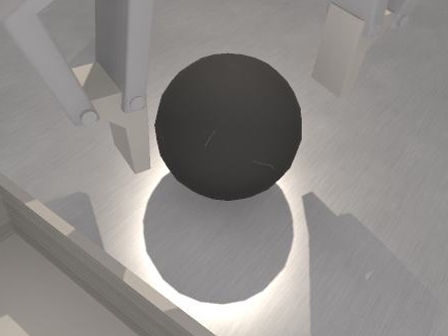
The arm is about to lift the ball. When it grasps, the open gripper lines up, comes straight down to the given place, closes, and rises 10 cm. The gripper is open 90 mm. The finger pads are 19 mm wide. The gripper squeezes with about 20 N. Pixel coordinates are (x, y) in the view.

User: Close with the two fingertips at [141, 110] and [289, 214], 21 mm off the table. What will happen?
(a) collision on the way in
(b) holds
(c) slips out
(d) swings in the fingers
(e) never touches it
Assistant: b
